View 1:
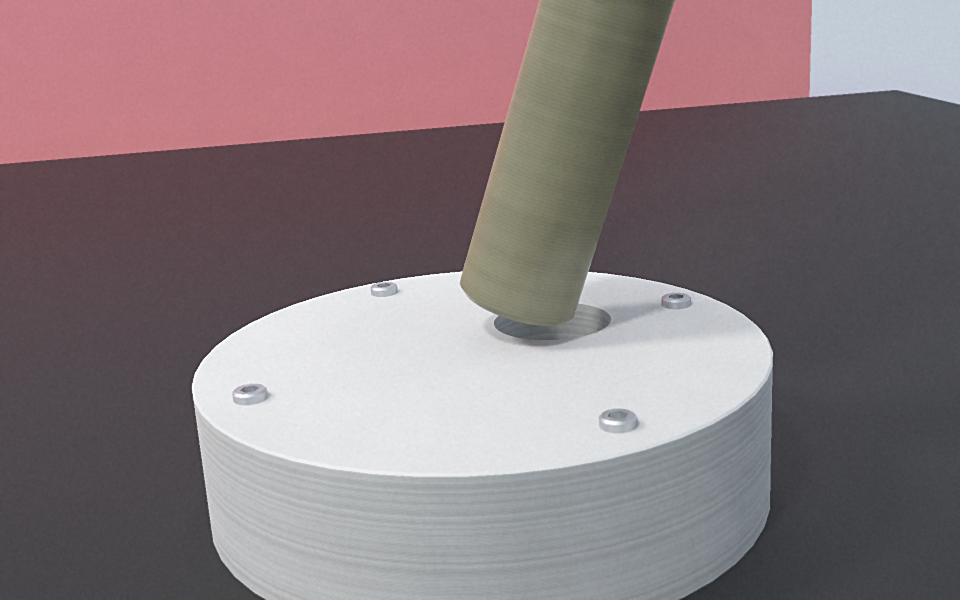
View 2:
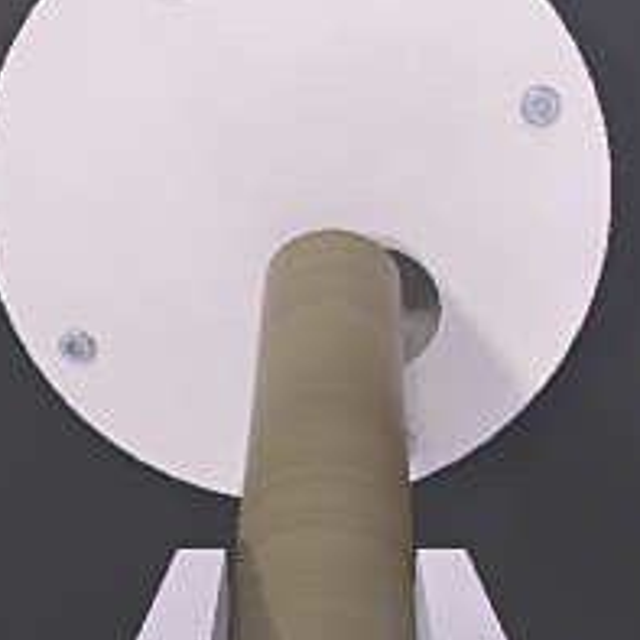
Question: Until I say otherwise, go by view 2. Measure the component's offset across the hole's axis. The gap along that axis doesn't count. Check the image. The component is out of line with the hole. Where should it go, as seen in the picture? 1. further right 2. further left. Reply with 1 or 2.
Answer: 1
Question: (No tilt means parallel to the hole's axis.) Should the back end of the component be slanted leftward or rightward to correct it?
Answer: It should be slanted rightward.
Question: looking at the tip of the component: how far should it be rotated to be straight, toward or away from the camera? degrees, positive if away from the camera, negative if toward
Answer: +18°
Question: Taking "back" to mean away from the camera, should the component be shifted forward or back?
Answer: back
